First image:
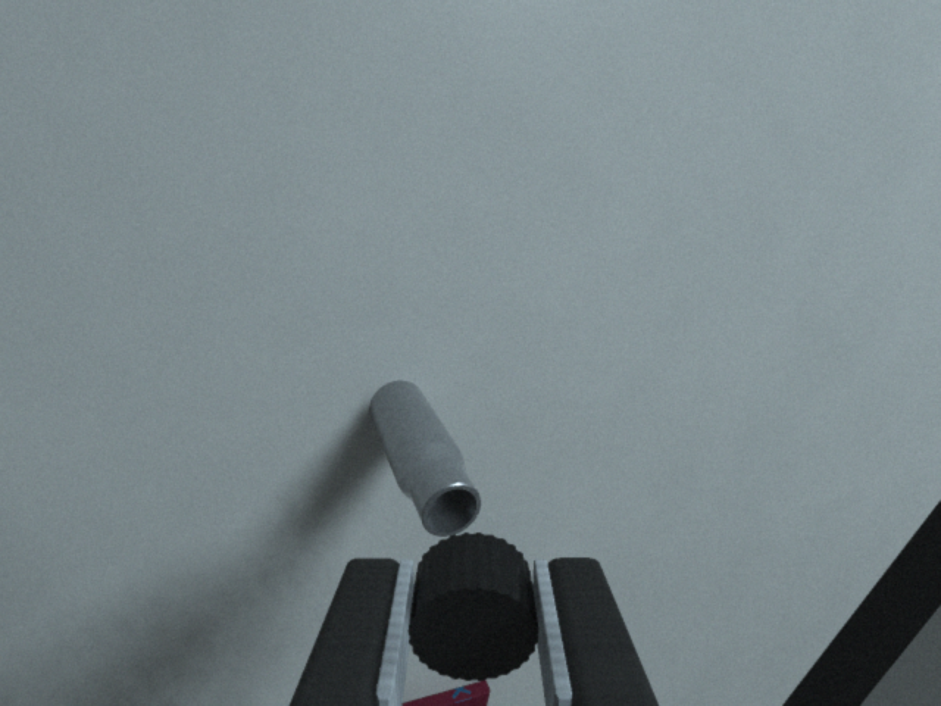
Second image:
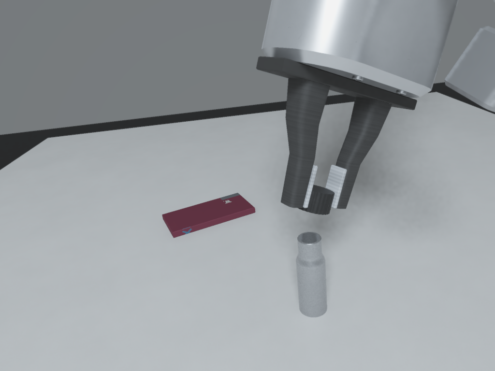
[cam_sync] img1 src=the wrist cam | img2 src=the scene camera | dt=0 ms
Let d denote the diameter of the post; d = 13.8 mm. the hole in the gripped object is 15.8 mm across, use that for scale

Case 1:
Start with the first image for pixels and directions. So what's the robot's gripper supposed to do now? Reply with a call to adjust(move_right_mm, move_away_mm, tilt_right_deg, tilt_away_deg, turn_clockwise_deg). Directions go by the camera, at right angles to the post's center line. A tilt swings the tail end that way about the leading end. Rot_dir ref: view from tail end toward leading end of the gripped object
adjust(2.2, 0.9, 20, 8, 0)
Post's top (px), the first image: (452, 511)
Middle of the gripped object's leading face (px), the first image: (473, 577)
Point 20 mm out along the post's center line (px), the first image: (489, 582)
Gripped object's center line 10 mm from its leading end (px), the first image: (473, 627)
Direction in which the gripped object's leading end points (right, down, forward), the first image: [0.00, -0.37, 0.93]
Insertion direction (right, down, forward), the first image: [-0.37, -0.35, 0.86]
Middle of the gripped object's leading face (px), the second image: (311, 208)
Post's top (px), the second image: (309, 237)
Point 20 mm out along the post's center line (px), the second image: (307, 206)
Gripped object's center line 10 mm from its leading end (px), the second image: (315, 191)
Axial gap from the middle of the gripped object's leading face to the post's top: 18.1 mm
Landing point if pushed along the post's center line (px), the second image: (312, 236)
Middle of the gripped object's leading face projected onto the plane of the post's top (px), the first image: (441, 513)
